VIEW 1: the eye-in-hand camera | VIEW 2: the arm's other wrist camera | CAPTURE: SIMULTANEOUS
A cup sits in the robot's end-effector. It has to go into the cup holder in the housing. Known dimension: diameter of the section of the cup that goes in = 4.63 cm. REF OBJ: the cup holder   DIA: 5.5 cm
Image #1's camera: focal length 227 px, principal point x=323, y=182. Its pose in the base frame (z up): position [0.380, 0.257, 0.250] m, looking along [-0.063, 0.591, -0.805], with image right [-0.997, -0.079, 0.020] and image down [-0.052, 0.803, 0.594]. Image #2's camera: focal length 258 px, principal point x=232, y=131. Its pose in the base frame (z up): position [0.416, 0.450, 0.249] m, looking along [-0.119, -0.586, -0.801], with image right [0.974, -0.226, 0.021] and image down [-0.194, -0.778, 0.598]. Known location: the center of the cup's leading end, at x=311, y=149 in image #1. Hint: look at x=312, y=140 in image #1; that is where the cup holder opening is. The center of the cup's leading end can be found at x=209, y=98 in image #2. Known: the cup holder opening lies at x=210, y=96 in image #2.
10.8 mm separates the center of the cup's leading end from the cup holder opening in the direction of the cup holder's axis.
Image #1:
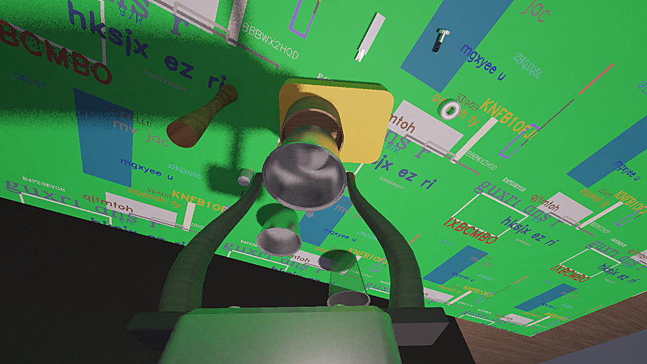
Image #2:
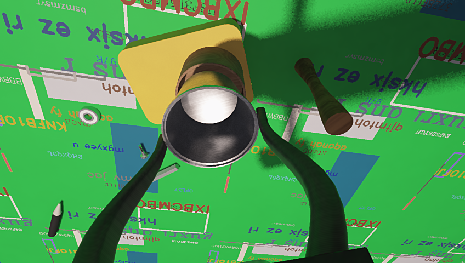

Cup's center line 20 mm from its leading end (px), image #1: x=308, y=161
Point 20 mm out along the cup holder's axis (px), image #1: x=311, y=150
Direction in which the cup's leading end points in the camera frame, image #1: [0.07, -0.61, 0.79]
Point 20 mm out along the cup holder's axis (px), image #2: x=209, y=109
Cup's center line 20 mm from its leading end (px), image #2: x=210, y=111
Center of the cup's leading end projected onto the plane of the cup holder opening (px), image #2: x=210, y=92
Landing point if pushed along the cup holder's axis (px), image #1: x=311, y=144

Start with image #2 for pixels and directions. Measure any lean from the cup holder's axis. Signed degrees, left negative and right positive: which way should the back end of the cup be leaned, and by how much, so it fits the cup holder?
-4°

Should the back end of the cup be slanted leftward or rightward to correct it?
It should be slanted leftward.

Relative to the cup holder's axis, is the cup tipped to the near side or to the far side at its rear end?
Near side

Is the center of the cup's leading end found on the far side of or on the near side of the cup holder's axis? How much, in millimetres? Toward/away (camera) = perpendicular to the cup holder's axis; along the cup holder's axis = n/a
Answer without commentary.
4 mm to the near side

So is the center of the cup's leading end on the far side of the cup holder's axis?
No
